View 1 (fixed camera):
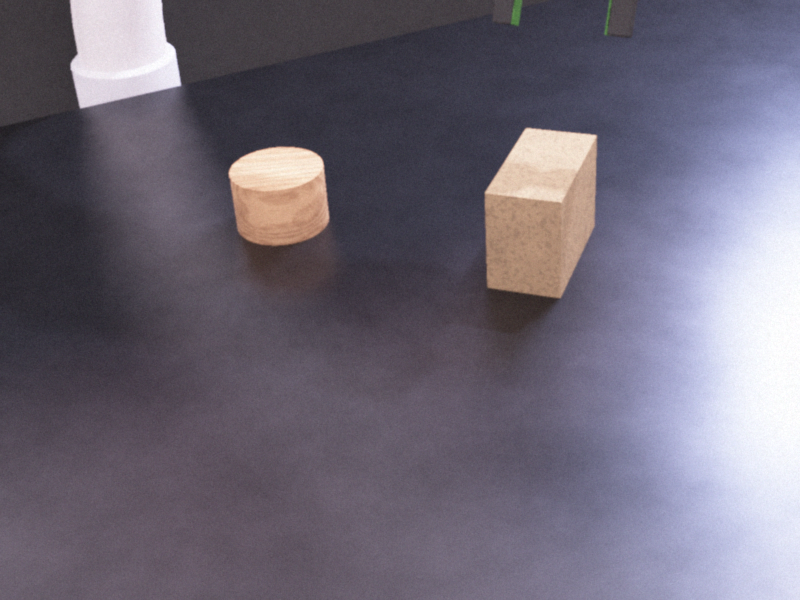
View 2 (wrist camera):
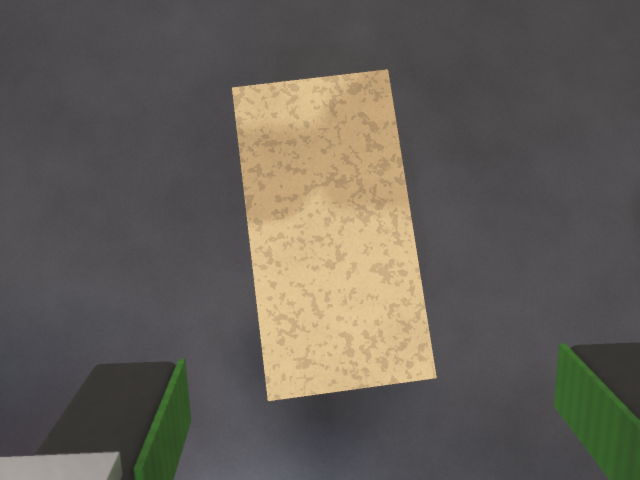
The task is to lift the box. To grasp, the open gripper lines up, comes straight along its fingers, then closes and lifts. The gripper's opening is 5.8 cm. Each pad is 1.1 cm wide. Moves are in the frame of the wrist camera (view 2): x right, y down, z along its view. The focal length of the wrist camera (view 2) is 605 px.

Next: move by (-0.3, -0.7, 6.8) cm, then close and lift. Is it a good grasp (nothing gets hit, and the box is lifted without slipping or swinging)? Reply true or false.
false

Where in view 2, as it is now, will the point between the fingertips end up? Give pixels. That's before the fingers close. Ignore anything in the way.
(338, 296)

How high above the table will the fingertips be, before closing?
7.1 cm

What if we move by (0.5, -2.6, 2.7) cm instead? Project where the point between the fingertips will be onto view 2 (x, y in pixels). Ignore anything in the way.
(387, 223)

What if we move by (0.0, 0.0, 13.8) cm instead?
(341, 298)

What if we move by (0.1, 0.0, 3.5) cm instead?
(361, 343)
